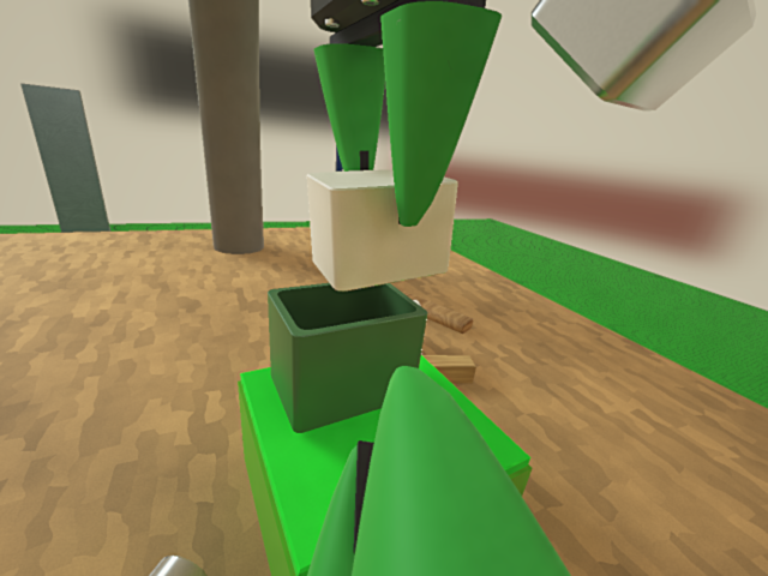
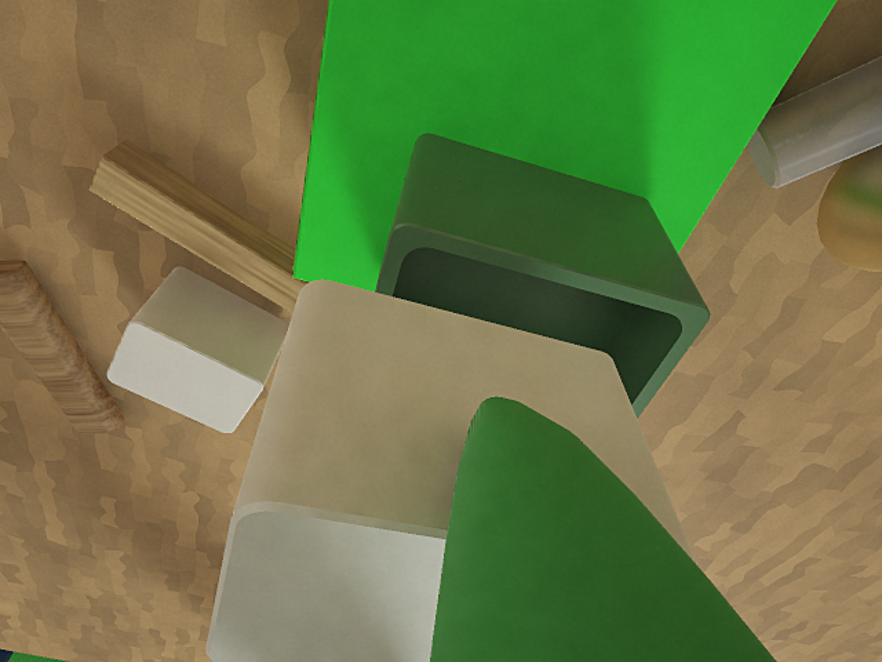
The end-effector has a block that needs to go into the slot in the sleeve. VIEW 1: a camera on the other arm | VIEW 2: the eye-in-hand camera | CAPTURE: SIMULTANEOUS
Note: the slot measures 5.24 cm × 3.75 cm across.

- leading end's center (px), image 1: (379, 266)
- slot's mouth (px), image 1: (346, 301)
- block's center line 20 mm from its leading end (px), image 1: (380, 221)
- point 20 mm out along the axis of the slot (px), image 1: (349, 257)
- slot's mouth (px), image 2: (516, 360)
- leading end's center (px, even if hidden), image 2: (435, 397)
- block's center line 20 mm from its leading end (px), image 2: (438, 498)
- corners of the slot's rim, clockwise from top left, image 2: (407, 241), (691, 319), (599, 450), (365, 394)
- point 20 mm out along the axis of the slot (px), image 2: (522, 439)
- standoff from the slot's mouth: 14.5 mm
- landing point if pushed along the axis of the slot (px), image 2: (440, 344)
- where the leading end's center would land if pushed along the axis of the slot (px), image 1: (376, 296)
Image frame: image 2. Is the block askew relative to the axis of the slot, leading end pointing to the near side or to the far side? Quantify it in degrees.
near side, 1 degree
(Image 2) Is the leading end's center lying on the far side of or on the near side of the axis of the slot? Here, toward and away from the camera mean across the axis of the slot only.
near side
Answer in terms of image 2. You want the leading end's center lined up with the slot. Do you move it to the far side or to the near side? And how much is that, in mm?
far side, 3.8 mm
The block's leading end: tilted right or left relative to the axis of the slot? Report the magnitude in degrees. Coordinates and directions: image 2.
left, 5 degrees
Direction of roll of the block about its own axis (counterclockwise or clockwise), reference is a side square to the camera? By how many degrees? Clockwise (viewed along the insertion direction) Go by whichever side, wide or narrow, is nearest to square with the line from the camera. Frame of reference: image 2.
clockwise, 20 degrees
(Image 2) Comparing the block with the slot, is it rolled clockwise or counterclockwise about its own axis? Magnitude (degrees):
clockwise, 3 degrees
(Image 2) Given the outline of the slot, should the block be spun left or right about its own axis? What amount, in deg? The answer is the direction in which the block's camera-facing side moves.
left, 3 degrees
